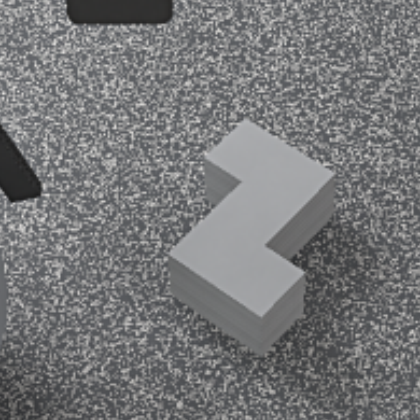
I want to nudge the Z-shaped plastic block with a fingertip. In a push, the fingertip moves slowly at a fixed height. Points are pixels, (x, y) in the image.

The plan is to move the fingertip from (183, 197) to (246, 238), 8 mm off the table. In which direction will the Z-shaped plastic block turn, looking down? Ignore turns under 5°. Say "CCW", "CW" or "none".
none
